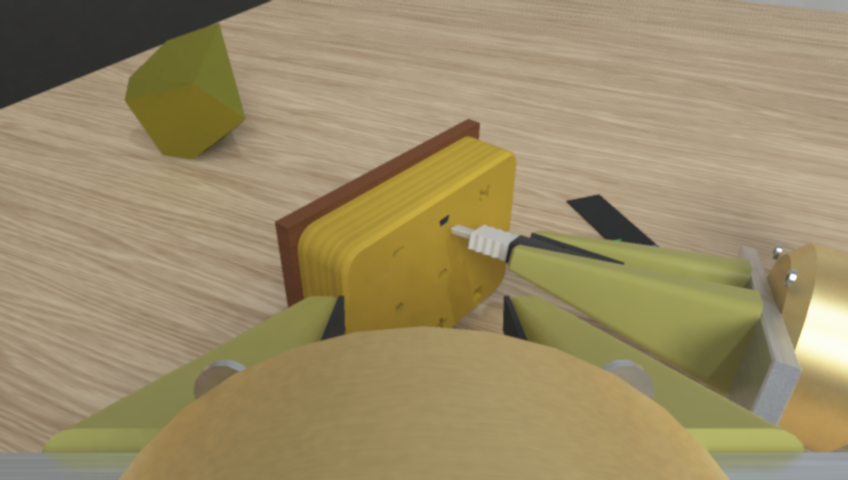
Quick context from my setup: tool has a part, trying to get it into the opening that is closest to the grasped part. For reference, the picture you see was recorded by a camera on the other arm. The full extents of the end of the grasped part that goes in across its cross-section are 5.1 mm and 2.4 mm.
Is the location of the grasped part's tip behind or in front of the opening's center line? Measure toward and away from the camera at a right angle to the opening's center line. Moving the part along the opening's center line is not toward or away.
behind
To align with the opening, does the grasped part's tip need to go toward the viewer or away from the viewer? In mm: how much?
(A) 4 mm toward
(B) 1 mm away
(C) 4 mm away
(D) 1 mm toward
A
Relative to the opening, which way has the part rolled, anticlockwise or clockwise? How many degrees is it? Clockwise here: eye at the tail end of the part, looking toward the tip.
Unclear from this view: somewhere between 39° clockwise and 7° clockwise. A closer look or another angle would help.
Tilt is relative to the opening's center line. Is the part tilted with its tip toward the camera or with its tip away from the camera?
It's tilted 7° with its tip toward the camera.
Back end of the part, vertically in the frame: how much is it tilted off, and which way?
6°, up
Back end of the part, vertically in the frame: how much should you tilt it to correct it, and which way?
6°, down
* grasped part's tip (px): [454, 229]
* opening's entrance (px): [444, 220]
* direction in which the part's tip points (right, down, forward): [-0.86, -0.30, 0.41]
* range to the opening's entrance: 22.8 cm
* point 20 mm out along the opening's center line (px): [490, 241]
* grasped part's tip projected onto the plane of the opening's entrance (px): [447, 226]
